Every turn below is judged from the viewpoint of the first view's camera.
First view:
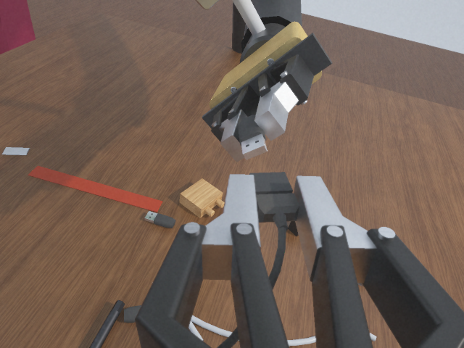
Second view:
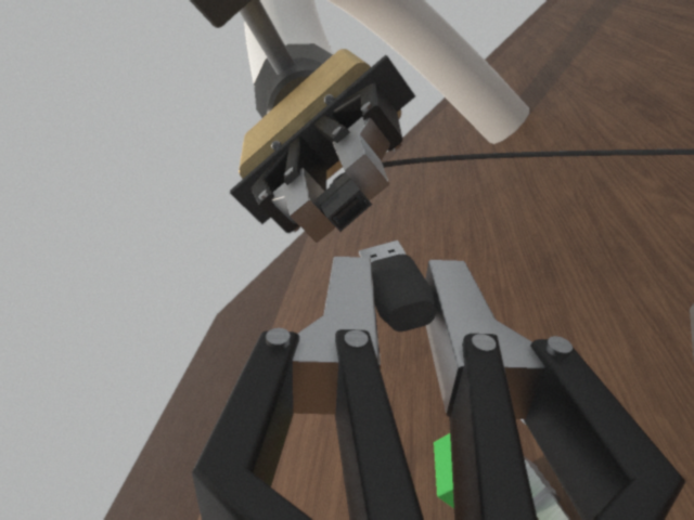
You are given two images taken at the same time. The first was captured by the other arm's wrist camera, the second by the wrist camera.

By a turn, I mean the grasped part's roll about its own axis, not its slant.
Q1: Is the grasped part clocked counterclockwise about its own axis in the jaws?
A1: no

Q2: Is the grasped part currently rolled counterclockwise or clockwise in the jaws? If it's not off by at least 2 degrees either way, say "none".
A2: clockwise
